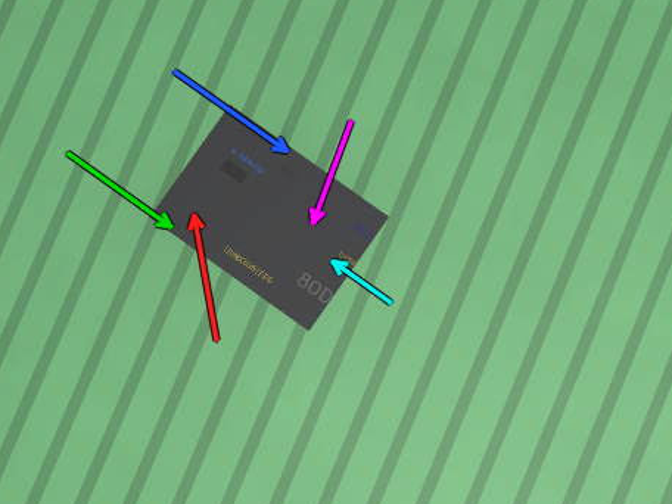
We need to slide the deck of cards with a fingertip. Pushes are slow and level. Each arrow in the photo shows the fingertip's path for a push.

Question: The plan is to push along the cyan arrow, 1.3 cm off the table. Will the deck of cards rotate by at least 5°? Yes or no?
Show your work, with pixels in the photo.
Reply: The push goes from (390, 302) to (333, 261).
In the photo, it goes mostly left.
The center of mass is at (270, 215).
The push's line passes through the center of mass.
Pushing left, through the center of mass, slides it with almost no turn.
Answer: No
